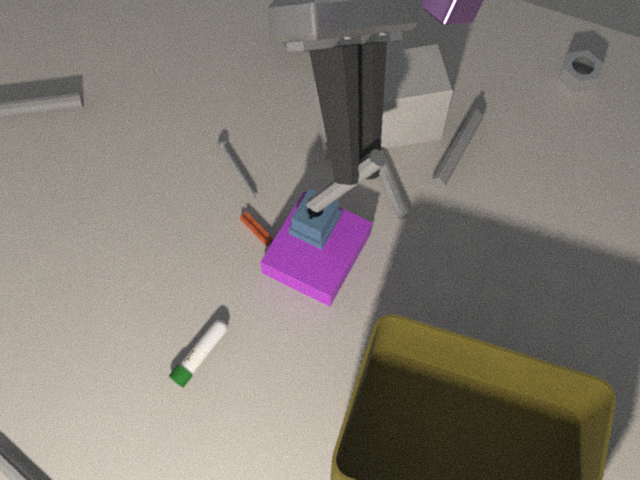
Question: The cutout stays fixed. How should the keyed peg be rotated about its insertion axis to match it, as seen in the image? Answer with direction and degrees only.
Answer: counterclockwise 32 degrees
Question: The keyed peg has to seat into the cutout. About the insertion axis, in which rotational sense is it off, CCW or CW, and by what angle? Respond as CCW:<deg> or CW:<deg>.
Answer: CW:32
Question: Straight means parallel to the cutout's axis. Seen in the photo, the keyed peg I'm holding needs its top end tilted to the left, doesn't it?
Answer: Yes
